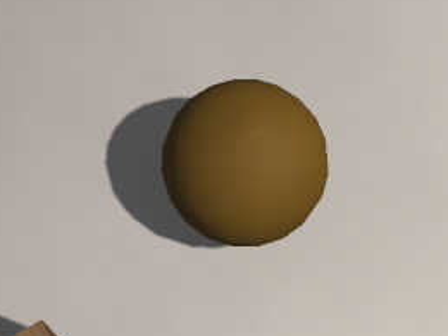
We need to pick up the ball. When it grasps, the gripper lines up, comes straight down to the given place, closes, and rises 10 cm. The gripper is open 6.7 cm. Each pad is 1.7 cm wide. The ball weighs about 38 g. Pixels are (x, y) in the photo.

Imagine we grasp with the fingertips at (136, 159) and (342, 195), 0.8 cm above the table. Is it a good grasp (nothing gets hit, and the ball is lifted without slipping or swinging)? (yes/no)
yes
